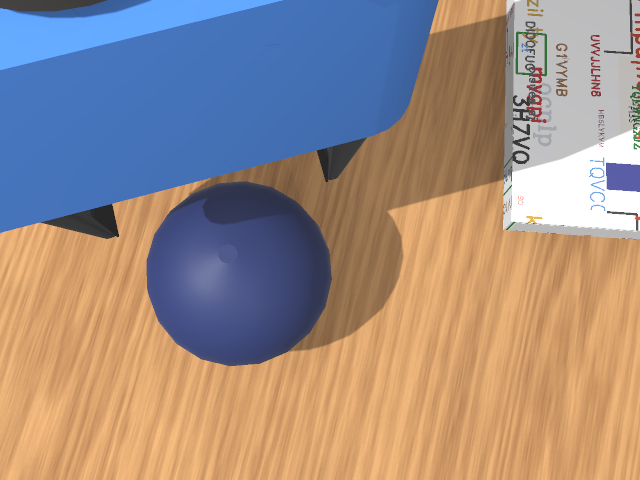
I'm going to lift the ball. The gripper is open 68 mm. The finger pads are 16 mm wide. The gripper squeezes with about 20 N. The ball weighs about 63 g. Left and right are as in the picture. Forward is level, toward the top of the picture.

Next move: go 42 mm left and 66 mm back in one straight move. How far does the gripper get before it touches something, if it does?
About 12 mm
